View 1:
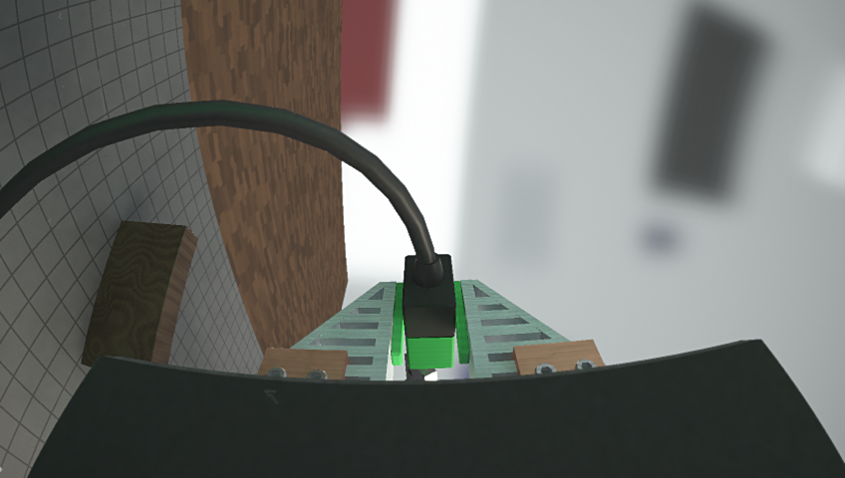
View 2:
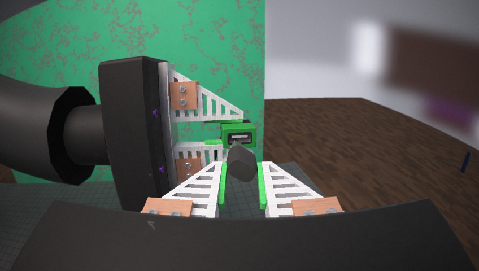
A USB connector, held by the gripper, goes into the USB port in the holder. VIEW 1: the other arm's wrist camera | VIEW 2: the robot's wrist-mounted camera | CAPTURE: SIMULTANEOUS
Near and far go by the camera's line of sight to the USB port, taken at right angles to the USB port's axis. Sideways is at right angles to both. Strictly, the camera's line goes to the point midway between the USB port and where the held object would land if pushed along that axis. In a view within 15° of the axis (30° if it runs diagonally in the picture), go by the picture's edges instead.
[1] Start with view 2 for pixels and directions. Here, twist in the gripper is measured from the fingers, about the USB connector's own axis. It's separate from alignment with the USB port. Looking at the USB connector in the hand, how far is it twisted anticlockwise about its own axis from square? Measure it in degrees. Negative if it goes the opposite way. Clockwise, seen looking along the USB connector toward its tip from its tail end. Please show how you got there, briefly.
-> Across its tip, its midline runs from (232, 143) to (251, 154)
Square in the fingers, that would run from (230, 148) to (252, 148)
So it's rolled about 31° clockwise
Final answer: -31

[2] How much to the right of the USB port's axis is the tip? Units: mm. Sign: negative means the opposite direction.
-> -1.5

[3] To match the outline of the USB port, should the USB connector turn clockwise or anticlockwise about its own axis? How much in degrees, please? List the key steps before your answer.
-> Across its tip, its midline runs from (232, 143) to (251, 154)
Matched to the USB port, that would run from (230, 148) to (252, 148)
So it's rolled about 31° clockwise
Final answer: Anticlockwise, 31°

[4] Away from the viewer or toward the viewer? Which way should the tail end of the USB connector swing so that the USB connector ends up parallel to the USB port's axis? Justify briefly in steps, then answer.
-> Tip at (241, 148)
20 mm back along its center line: (241, 163)
If it were straight, that would be at (248, 163)
The difference has a component of 2.5 px toward the viewer
At about 1.97 px/mm, that's 2.5 / 1.97 = 1.3 mm
Its tail end leans asin(1.3 / 20) = 4° that way, so its tip points away from the viewer
Final answer: Away

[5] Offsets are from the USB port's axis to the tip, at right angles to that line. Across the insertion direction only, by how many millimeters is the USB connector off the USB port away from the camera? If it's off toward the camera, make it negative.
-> +2.8 mm

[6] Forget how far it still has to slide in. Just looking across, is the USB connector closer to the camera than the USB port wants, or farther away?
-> farther away
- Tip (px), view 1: (420, 361)
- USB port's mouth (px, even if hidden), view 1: (430, 341)
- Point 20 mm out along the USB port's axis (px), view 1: (431, 381)
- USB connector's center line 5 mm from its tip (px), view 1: (420, 373)
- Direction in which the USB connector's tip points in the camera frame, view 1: [-0.02, -0.90, -0.44]
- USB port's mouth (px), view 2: (239, 138)
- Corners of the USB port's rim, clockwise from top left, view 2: (229, 134), (250, 133), (250, 142), (229, 143)
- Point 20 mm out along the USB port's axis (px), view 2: (245, 149)
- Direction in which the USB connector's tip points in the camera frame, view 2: [-0.01, -0.28, 0.96]
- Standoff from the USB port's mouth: 9.1 mm
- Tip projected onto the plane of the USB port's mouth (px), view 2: (239, 143)
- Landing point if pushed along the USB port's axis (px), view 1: (418, 342)
